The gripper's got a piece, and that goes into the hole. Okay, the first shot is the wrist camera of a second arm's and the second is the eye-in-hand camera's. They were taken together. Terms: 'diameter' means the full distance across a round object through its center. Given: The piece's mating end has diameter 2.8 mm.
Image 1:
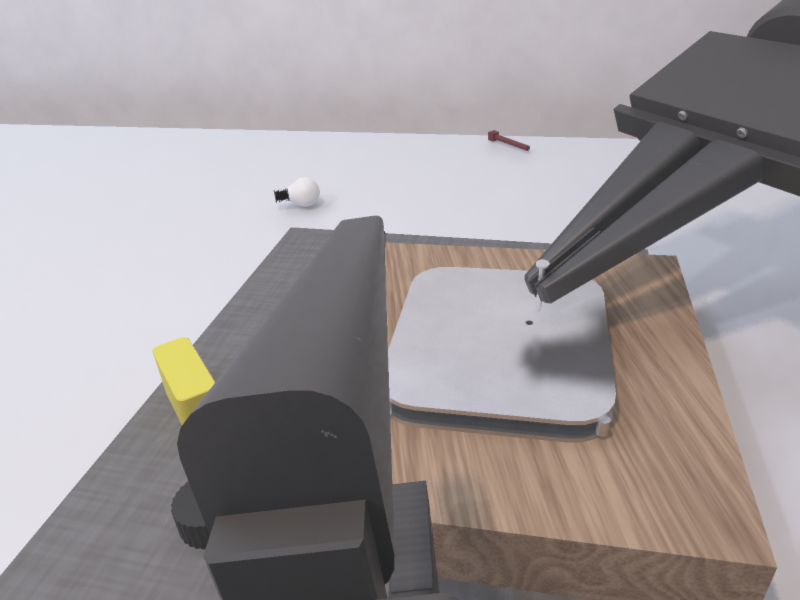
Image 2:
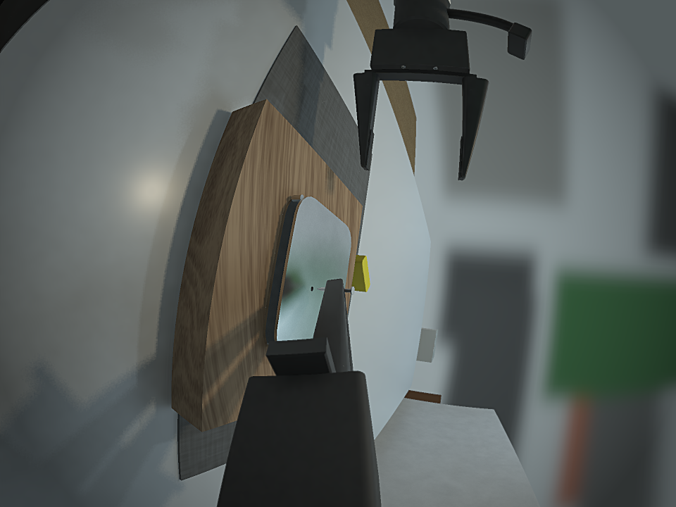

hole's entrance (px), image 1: [529, 322]
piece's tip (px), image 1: [537, 312]
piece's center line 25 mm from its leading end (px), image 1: [542, 270]
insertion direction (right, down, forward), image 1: [0.05, 0.84, 0.54]
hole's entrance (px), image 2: [312, 288]
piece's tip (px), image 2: [317, 288]
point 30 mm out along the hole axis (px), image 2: [347, 293]
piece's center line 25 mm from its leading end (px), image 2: [347, 290]
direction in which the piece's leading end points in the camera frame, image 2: [-0.91, 0.00, 0.41]
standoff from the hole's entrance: 6.5 mm
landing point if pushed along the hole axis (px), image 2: [309, 287]
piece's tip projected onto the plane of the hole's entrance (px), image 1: [537, 323]
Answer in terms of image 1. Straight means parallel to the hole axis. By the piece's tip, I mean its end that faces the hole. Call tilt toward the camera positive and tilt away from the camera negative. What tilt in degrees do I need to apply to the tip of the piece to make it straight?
+3.7°
